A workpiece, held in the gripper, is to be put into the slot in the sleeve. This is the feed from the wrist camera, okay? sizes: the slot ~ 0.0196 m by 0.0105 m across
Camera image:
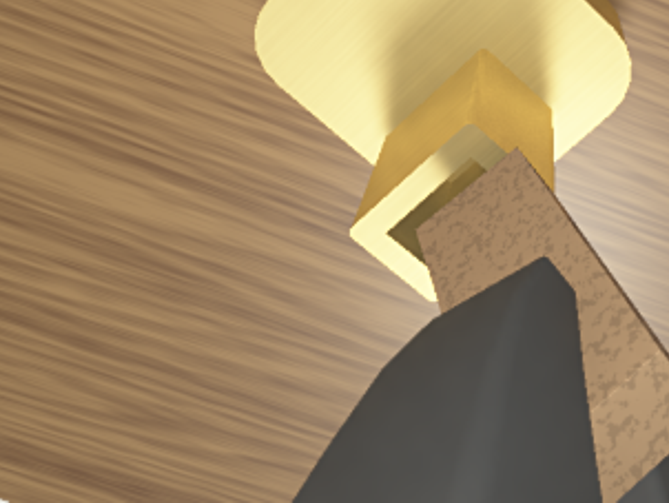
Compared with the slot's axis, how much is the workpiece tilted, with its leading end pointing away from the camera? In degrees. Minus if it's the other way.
10.1
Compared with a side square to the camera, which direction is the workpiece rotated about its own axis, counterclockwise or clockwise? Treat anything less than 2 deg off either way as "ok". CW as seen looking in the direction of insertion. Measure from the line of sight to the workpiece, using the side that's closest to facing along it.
counterclockwise
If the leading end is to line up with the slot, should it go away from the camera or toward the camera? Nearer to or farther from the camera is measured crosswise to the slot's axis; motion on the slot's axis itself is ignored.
away
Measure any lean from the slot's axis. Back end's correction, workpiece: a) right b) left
b
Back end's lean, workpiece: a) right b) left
a
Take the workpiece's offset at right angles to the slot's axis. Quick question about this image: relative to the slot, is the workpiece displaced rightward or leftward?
It's displaced rightward.
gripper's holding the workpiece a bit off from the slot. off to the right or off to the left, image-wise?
to the right
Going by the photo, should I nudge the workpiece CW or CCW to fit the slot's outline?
Nudge it 10.2° CCW.
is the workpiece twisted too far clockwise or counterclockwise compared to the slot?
clockwise
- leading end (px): (485, 209)
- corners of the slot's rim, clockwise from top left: (385, 233), (470, 156), (519, 199), (433, 272)
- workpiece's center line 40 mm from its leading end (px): (576, 389)
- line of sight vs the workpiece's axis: 29.4 deg
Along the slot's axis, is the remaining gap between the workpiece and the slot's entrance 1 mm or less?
no
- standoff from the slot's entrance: 6 mm
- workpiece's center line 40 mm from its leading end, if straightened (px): (458, 446)
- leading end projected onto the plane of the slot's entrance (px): (488, 186)
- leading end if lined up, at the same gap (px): (447, 240)
